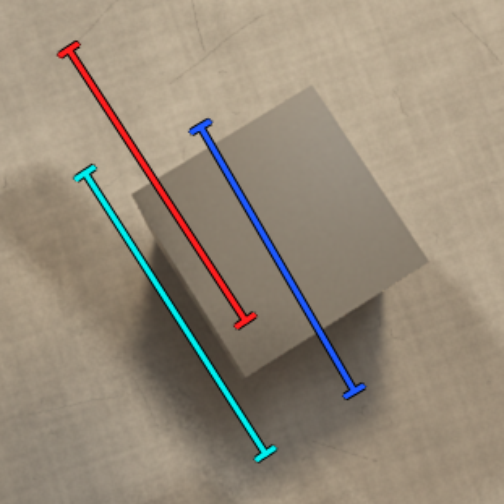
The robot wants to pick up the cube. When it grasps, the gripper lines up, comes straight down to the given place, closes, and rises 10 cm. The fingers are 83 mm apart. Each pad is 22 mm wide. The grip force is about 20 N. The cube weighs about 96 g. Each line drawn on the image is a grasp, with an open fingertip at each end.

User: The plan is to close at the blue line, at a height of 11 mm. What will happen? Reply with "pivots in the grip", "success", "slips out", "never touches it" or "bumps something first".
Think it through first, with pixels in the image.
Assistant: Open fingertips: (200, 126) and (354, 391)
Way in: clear.
The fingers overlap it by 37 mm from their tips.
Width at the pads: 47 mm
Once gripped, the pads press on it head-on.
Weight: about 96 g
Center of mass: (273, 248), 2 mm horizontally from the middle of where it's gripped
The pads can hold that.
Answer: success
